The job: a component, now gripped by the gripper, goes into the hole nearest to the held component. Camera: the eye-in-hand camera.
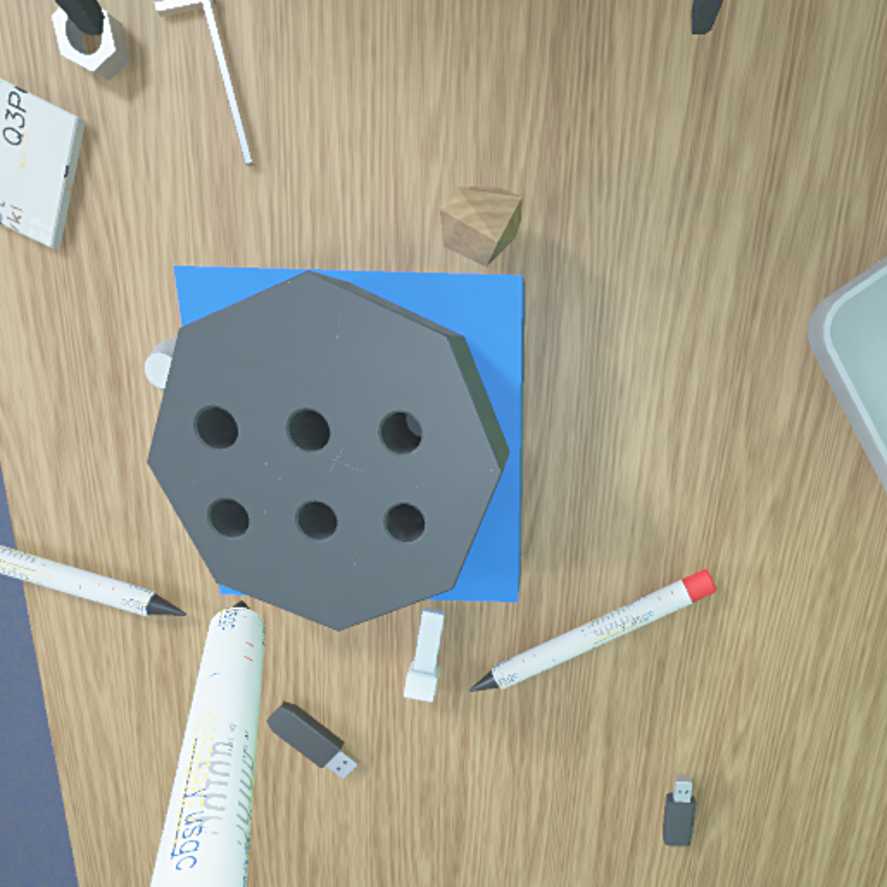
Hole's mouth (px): [316, 521]
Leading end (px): [242, 602]
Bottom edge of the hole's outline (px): [319, 540]
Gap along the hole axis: 0.0622 m
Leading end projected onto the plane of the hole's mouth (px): [318, 537]

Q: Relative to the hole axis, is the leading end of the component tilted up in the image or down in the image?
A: Up

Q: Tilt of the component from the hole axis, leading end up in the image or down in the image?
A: Up

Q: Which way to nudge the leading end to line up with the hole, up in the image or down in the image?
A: Up

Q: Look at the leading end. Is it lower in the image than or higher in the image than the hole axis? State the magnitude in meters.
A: Lower, 0.0055 m

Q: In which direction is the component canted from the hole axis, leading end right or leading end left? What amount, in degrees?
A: Left, 18°
